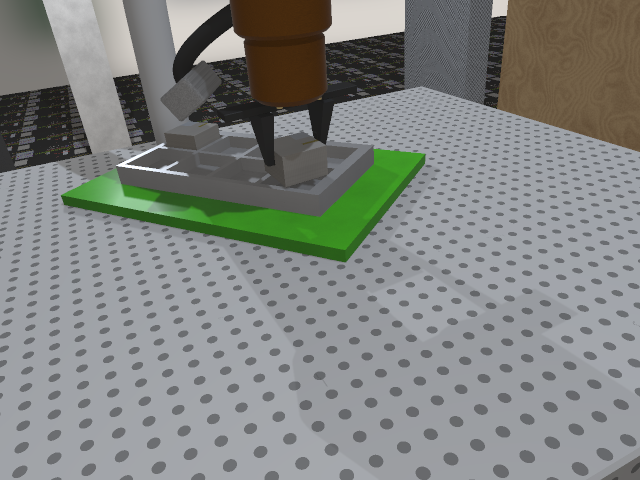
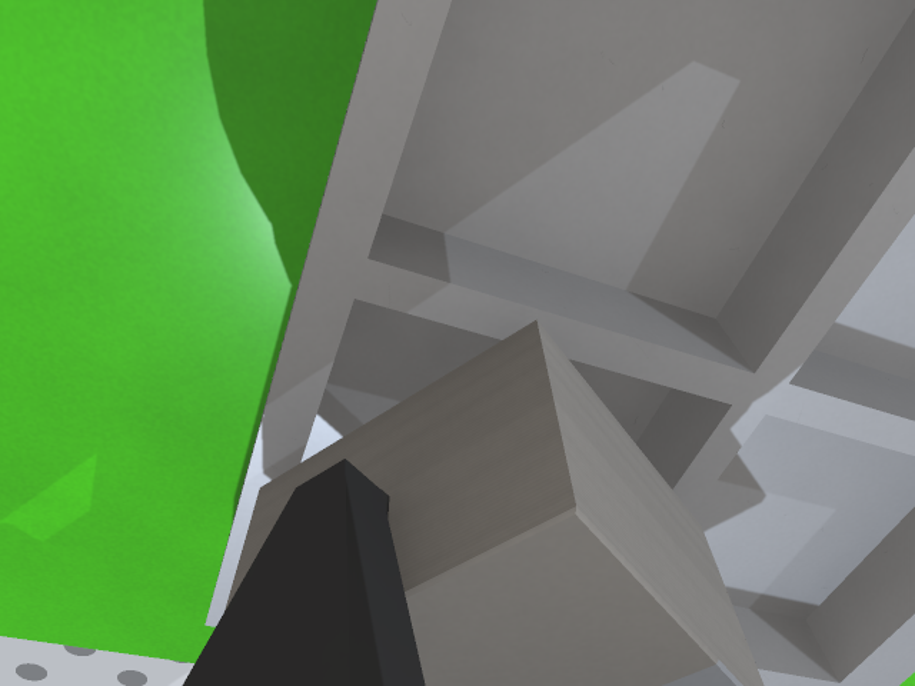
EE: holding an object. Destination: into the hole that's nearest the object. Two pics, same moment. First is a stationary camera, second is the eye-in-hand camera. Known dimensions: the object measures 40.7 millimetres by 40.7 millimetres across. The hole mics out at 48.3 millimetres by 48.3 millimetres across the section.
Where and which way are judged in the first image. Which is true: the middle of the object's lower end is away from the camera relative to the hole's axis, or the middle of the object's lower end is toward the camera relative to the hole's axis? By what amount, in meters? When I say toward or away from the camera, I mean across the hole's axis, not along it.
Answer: Away, 0.0009 m
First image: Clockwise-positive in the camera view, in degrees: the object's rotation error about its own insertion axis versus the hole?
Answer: 34°
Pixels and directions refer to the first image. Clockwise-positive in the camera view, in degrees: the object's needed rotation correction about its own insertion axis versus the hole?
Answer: -34°
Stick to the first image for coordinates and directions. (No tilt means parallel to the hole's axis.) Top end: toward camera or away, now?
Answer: toward
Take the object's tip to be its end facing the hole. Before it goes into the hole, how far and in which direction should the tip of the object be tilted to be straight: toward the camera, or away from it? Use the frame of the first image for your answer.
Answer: 2° toward the camera
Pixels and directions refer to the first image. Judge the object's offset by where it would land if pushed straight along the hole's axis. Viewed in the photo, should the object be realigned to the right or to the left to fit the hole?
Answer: Right
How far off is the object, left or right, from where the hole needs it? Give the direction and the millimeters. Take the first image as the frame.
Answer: 1.3 mm left
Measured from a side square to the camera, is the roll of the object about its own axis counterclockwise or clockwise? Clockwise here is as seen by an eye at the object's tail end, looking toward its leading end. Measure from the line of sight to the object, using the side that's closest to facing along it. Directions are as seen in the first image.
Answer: Counterclockwise
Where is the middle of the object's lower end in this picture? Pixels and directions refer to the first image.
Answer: (296, 172)
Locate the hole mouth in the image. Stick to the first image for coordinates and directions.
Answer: (297, 175)
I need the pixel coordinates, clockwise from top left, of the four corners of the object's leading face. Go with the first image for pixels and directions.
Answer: (265, 171), (305, 159), (328, 174), (285, 187)
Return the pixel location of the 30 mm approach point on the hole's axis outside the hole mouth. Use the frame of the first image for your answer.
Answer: (294, 142)
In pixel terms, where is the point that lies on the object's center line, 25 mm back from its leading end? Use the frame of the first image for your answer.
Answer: (293, 145)
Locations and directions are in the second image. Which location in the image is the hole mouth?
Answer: (482, 499)
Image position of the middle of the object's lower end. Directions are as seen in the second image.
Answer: (488, 505)
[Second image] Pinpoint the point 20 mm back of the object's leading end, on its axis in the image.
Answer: (499, 647)
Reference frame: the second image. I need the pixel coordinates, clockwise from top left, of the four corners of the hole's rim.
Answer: (354, 298), (732, 404), (569, 636), (261, 583)
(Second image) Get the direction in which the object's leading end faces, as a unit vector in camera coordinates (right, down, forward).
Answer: [-0.03, -0.57, 0.82]
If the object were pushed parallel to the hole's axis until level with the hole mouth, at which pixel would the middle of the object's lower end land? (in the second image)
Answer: (486, 491)
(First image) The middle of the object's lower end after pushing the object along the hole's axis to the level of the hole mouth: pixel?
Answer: (296, 175)
